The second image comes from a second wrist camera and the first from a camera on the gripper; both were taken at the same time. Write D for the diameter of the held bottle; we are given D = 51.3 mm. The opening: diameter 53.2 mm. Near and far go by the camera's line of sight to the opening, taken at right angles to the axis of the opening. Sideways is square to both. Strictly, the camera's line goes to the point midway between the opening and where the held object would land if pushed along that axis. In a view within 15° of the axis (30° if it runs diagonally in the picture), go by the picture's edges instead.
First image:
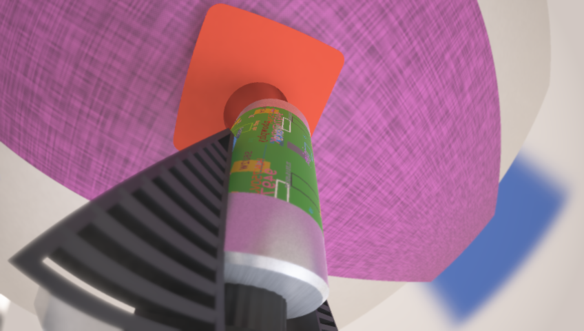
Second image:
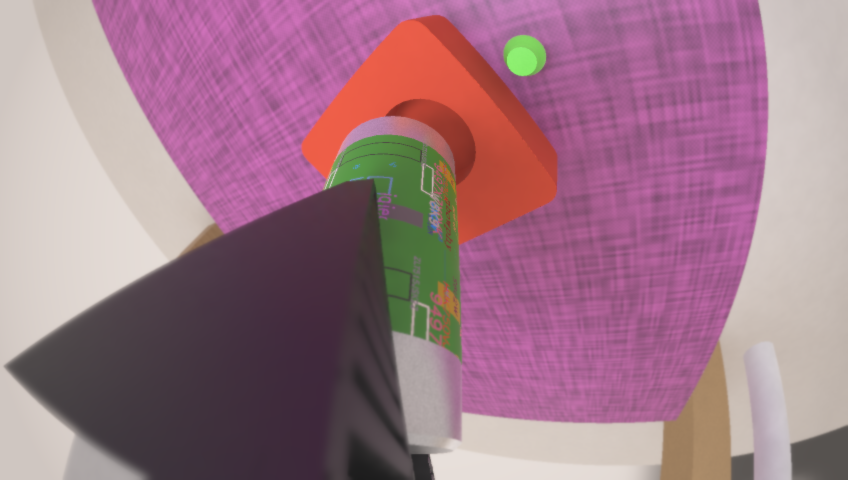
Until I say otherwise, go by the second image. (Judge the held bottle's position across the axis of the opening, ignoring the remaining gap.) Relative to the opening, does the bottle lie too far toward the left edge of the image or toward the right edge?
It lies too far toward the left edge.

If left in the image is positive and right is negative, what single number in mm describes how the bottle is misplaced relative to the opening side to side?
+5.2 mm

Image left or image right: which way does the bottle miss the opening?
Image left

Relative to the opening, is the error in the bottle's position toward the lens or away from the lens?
Toward the lens

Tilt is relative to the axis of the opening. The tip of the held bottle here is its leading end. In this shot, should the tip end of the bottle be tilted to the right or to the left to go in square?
It should be tilted to the right.

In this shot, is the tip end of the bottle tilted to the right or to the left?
It's tilted to the left.

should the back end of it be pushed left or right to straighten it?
left
